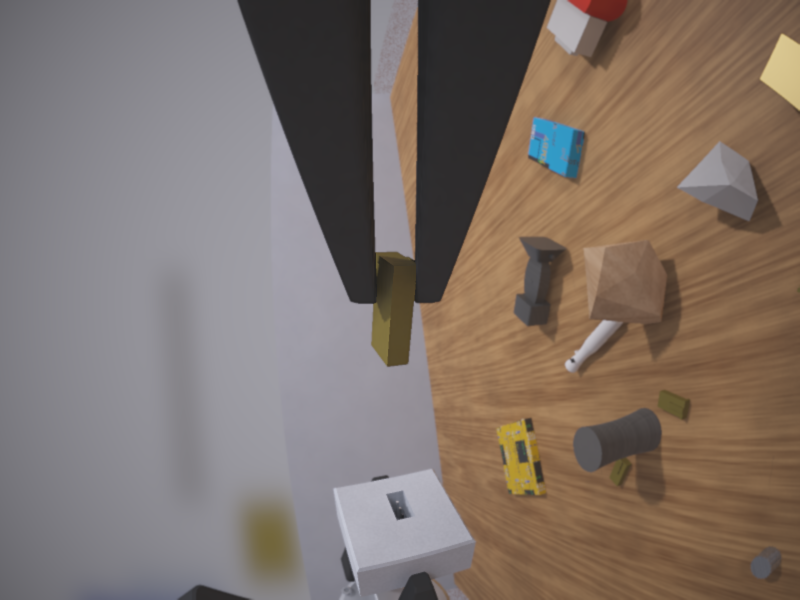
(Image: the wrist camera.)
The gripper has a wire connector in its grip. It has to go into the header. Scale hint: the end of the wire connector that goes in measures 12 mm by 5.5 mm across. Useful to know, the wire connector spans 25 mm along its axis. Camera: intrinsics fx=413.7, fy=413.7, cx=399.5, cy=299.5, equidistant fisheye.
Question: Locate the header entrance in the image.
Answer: (400, 504)
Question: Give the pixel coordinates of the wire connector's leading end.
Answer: (388, 355)
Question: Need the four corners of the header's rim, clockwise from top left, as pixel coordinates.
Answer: (385, 494), (403, 490), (415, 516), (396, 520)
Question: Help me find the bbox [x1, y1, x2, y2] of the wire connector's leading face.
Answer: [371, 344, 408, 367]
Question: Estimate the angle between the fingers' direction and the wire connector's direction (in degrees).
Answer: 25.2°
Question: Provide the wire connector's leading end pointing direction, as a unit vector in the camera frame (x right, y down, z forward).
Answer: [-0.07, 0.94, 0.33]
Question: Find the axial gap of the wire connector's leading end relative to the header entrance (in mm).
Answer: 57.9 mm
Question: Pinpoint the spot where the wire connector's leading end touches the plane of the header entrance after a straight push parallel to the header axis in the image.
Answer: (392, 511)
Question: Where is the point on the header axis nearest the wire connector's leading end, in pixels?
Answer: (399, 350)
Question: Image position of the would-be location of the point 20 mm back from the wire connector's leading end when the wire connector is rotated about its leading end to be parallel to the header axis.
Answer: (387, 278)
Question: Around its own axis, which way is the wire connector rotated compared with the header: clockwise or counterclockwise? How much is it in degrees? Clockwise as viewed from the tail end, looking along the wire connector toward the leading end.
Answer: Counterclockwise, 4.6°
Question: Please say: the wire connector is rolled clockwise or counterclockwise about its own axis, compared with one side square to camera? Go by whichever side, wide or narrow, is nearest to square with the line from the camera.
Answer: Counterclockwise
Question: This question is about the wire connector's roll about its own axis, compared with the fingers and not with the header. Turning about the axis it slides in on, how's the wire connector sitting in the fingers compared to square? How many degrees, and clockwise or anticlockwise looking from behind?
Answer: 21.2 degrees anticlockwise
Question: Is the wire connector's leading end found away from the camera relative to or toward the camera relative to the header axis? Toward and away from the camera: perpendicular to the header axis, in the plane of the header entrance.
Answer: Toward
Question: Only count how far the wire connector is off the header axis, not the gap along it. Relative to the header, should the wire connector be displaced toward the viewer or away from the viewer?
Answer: Away from the viewer
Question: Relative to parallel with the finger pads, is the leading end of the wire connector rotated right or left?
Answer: Left
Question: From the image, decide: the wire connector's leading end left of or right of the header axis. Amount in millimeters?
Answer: Left, 2.7 mm
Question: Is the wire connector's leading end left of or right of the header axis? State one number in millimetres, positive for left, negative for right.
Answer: +2.7
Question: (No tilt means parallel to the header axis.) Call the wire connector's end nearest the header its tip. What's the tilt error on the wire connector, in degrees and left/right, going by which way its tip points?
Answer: 4.3° left
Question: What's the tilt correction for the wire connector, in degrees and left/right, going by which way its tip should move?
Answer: 4.3° right
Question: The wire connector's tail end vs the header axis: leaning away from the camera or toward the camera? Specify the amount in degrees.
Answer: Away, 0.5°
